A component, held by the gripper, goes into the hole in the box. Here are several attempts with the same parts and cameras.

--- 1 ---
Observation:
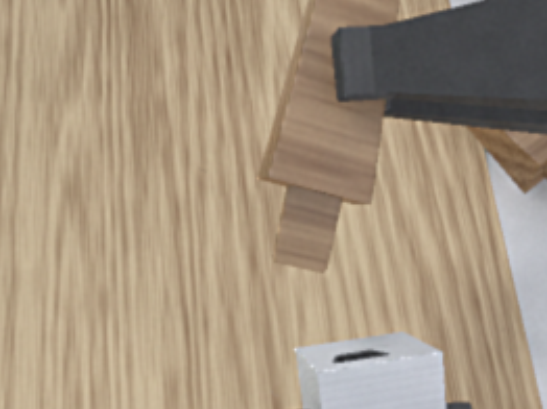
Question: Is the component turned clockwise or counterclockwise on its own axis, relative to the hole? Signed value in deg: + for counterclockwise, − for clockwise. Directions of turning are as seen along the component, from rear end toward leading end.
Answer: 0
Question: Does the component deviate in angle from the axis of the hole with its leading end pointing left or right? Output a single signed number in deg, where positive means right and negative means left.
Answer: -19
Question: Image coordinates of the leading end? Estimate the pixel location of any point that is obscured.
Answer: [296, 266]

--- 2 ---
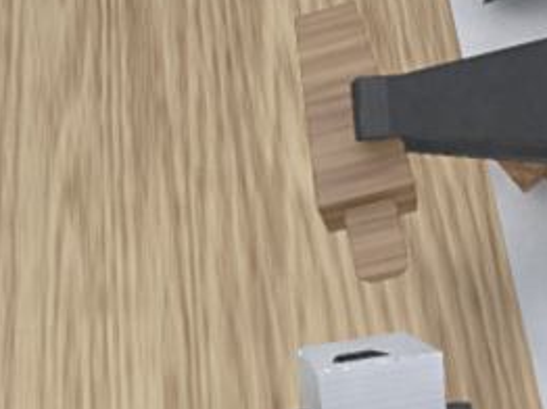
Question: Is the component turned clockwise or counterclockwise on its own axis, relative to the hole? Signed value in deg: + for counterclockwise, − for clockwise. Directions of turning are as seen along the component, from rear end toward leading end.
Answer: -18
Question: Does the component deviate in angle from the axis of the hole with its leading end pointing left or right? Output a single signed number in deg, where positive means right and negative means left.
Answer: 7
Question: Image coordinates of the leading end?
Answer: [384, 276]

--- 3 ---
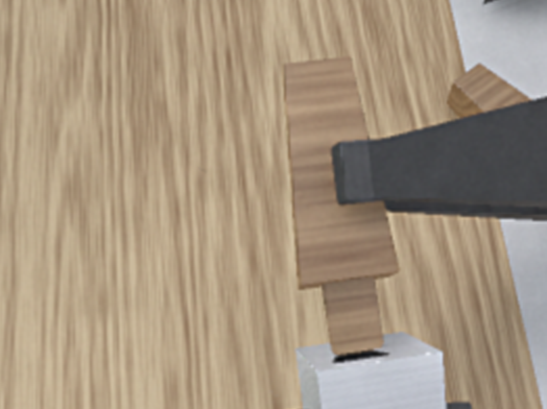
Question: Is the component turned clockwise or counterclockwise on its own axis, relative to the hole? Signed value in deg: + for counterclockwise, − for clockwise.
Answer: -8
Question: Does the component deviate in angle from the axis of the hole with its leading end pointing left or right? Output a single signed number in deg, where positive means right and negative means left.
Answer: 3
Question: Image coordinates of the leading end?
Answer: [357, 351]
